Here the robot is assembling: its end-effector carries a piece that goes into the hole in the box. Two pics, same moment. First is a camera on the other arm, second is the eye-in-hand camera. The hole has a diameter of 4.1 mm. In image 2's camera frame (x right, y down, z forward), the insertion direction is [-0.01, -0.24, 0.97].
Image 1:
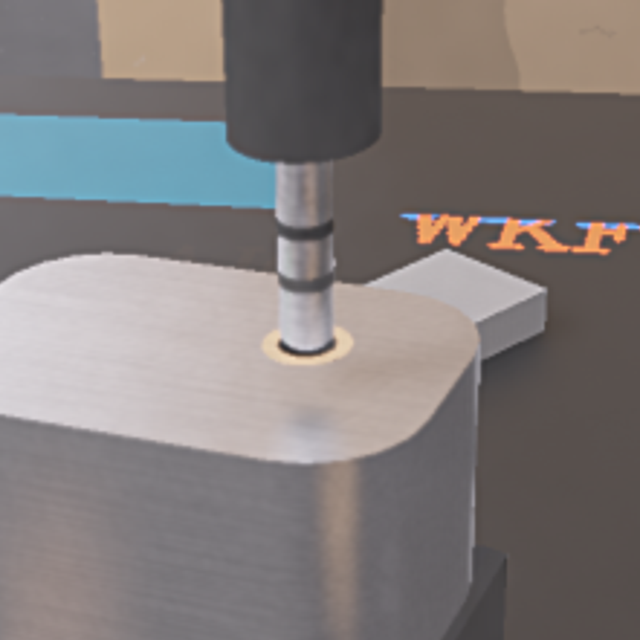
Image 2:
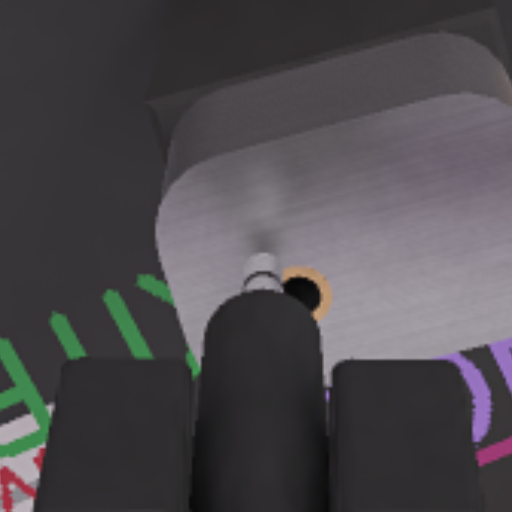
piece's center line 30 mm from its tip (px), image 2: [260, 452]
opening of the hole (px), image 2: [298, 296]
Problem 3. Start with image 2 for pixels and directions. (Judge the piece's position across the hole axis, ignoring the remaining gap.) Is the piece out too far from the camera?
No
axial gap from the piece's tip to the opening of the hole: 2.8 mm
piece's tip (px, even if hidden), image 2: [263, 268]
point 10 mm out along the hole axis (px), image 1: [304, 204]
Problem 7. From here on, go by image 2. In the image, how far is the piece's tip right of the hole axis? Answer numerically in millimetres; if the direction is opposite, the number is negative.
-3.1
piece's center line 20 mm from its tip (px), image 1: [302, 35]
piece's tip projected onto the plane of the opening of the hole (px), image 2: [263, 255]
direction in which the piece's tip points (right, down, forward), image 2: [-0.01, -0.24, 0.97]
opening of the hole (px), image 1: [307, 344]
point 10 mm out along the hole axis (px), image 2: [301, 349]
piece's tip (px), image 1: [307, 341]
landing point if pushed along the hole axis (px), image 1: [308, 380]
